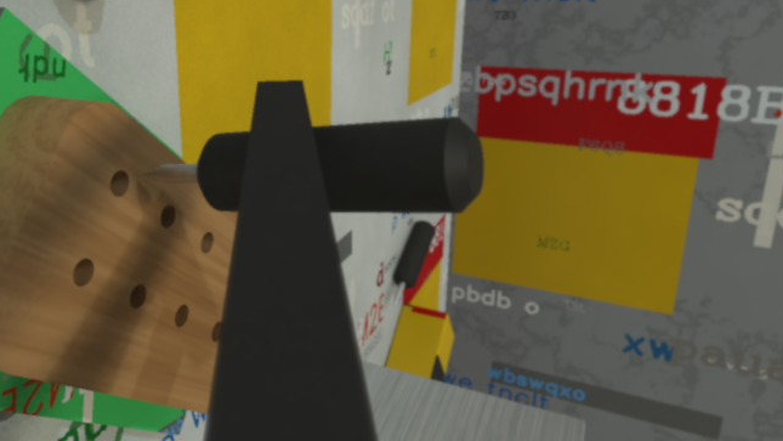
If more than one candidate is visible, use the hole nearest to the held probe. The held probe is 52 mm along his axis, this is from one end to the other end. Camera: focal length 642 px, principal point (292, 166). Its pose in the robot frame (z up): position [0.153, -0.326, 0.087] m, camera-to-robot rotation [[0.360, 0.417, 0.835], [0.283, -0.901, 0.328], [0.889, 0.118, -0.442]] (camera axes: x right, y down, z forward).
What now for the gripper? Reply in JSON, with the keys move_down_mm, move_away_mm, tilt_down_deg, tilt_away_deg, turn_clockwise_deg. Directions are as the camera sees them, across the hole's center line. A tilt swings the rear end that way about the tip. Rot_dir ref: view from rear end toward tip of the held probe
{"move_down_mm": 2.0, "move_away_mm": -2.7, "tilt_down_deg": 8, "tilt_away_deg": 5, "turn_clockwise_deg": 0}
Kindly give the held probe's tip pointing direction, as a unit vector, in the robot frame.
[0.13, -0.10, -0.99]
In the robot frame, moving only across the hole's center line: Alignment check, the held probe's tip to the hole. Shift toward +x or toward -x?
-x
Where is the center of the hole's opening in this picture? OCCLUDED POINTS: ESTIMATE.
(119, 183)
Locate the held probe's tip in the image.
(143, 174)
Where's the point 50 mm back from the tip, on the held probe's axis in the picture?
(455, 165)
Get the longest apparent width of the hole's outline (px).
27 px
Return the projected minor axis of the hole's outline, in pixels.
18 px
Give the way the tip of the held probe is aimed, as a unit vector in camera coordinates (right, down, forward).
[-0.86, 0.03, 0.51]
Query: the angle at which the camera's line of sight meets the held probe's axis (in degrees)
46°
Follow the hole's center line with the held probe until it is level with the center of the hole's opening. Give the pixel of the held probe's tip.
(133, 173)
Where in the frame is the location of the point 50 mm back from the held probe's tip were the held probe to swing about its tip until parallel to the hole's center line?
(460, 224)
